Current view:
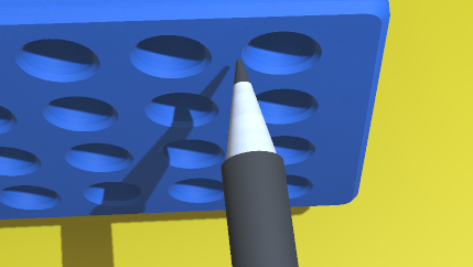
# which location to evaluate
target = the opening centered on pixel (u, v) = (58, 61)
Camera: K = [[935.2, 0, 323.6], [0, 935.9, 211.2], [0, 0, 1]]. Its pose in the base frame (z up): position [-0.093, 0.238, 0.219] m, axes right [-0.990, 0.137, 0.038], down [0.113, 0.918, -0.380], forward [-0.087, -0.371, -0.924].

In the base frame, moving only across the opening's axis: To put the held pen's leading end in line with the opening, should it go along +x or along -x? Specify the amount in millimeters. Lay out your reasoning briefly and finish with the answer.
Move right ≈ -28.6 mm, along [-0.99, 0.07, -0.14]
Move to the far side ≈ 4.8 mm, along [0.14, -0.01, -0.99]
x: -28.6 × -0.99 + 4.8 × 0.14 = 29.0 mm
=> 29.0 mm +x

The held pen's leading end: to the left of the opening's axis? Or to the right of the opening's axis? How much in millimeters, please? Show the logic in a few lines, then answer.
Leading end at [239, 61], opening at [58, 61]
Gap along the axis ≈ 1.6 mm
Pushed straight in, it lands at [238, 52]
Its miss has a component of 180.8 px right
Scale that way ≈ 6.33 px/mm
Offset = 180.8 / 6.33 = 28.6 mm
=> 28.6 mm right

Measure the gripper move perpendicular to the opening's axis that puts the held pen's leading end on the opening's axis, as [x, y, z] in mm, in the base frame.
[28.9, -2.2, -0.8]

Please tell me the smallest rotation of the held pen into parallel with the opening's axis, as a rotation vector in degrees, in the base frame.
[0, 0, -5]

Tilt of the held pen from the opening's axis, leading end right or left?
left

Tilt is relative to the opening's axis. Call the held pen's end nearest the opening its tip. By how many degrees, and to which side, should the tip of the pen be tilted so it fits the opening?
5° to the right

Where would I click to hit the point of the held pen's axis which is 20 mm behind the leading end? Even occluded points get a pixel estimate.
[253, 173]

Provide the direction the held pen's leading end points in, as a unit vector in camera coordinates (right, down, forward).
[-0.14, -0.92, 0.37]

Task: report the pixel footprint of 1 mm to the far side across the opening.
3.3
